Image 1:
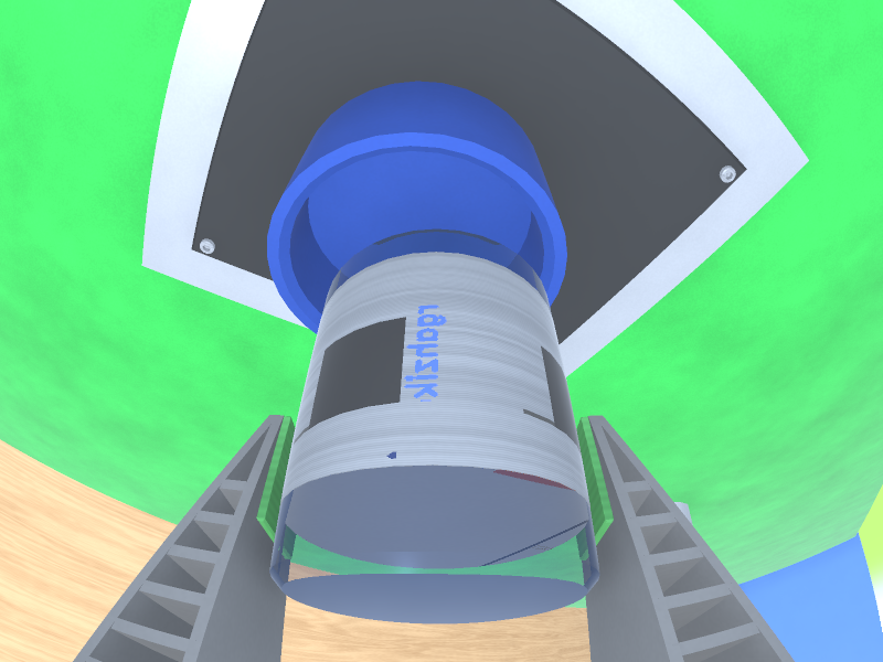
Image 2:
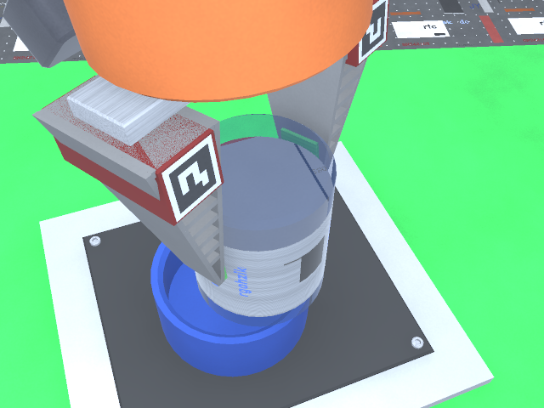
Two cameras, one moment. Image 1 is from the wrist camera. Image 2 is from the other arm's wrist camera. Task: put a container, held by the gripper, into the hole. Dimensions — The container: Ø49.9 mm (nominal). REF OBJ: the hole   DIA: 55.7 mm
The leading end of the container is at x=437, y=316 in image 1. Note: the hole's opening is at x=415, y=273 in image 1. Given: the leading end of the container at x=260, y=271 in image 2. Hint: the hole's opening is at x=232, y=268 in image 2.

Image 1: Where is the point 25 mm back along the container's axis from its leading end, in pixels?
x=436, y=409

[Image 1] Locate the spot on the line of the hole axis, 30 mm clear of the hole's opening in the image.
x=408, y=390

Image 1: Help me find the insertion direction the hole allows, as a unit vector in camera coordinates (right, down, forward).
[0.00, -0.75, 0.67]

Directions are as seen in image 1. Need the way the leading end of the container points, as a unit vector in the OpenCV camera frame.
[0.00, -0.72, 0.69]

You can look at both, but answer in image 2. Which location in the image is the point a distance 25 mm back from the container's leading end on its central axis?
x=258, y=233

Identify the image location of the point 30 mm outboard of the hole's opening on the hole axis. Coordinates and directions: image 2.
x=230, y=224

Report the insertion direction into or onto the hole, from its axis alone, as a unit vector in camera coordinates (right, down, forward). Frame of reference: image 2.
[-0.03, 0.63, 0.78]

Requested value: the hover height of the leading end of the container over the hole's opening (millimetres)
2.6

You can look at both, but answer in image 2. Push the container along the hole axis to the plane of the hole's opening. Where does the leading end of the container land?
x=259, y=275

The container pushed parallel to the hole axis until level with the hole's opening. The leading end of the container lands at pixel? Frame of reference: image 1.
x=437, y=308

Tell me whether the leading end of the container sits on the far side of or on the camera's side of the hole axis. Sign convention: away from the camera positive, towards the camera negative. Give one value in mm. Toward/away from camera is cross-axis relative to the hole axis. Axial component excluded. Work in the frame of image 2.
-3.4

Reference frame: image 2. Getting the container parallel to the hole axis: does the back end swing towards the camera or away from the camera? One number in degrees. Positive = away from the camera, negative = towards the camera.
-1

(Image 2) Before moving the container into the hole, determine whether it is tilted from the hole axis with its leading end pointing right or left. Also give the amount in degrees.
1° right

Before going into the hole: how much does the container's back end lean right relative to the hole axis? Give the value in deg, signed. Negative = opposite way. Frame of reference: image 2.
-1

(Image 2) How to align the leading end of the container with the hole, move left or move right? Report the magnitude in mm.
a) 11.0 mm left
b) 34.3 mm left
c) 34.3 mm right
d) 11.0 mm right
a

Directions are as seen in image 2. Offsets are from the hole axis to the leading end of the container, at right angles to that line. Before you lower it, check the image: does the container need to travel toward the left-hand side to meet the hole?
Yes
